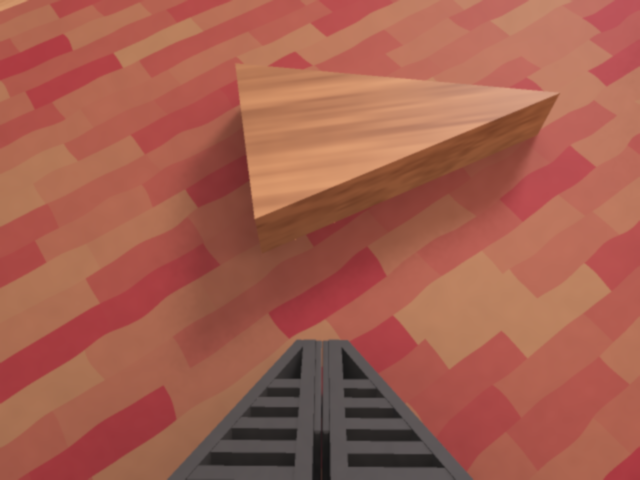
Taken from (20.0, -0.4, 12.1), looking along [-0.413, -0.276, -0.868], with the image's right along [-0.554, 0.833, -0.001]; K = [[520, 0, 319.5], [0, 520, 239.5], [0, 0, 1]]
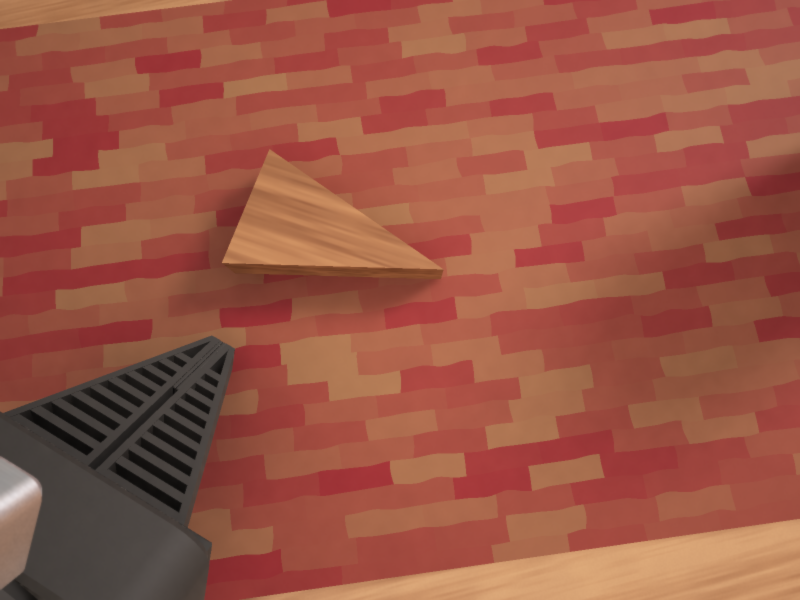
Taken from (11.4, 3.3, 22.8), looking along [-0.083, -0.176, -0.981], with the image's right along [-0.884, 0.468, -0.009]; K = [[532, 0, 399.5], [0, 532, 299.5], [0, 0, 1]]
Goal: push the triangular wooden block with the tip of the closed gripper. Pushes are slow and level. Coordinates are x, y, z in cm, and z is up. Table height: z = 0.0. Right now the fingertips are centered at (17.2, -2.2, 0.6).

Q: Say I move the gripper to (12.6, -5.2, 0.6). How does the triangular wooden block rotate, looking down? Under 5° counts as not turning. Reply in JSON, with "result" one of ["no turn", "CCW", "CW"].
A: {"result": "CW"}

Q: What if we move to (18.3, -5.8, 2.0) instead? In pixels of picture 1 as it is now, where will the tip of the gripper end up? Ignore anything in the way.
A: (151, 298)

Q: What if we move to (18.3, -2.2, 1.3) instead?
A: (291, 402)
